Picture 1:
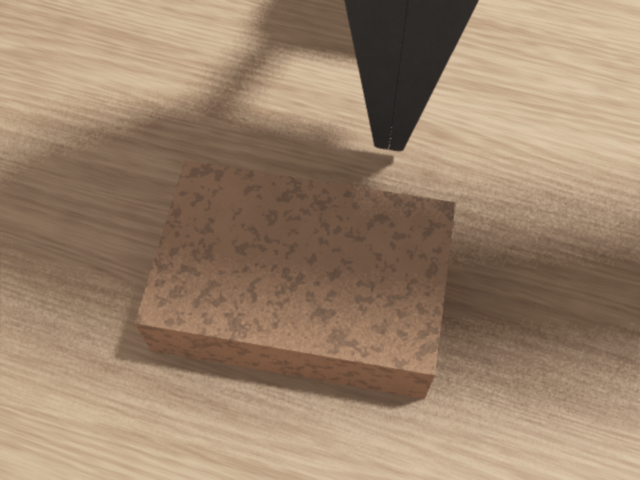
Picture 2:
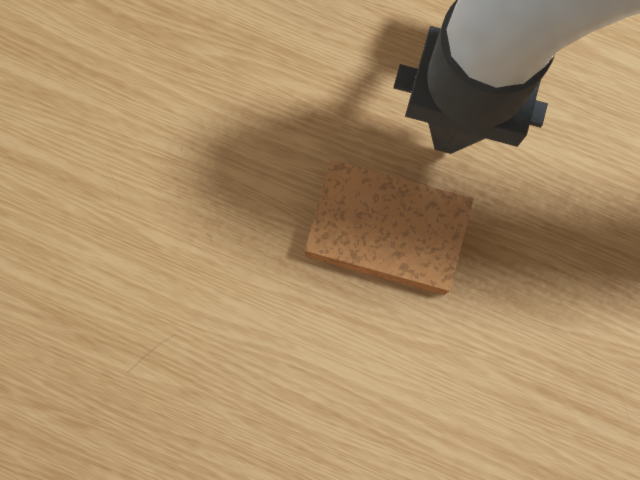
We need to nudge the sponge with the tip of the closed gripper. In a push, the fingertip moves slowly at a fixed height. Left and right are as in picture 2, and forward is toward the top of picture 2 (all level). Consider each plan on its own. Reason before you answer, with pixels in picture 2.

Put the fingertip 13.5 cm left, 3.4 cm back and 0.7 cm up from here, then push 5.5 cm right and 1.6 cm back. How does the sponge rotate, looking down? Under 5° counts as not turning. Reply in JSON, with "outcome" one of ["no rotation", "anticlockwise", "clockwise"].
Center of mass: (388, 228)
Path: (257, 193) to (334, 214)
Looking along the push, its line passes 0.1 cm right of the center of mass.
That leaves almost no lever to turn it.
Answer: {"outcome": "no rotation"}

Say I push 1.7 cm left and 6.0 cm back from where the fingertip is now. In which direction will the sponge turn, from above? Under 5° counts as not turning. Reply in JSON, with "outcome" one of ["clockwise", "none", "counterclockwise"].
Center of mass: (388, 228)
Path: (443, 149) to (421, 230)
Looking along the push, its line passes 2.4 cm left of the center of mass.
Pushing on the left turns it clockwise.
Answer: {"outcome": "clockwise"}

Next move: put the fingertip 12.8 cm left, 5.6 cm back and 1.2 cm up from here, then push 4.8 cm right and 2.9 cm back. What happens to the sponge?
Center of mass: (388, 228)
Path: (266, 221) to (334, 262)
Looking along the push, its line passes 4.2 cm right of the center of mass.
Pushing on the right turns it counterclockwise.
Answer: It slides, and turns counterclockwise by about 20° (seen from above).
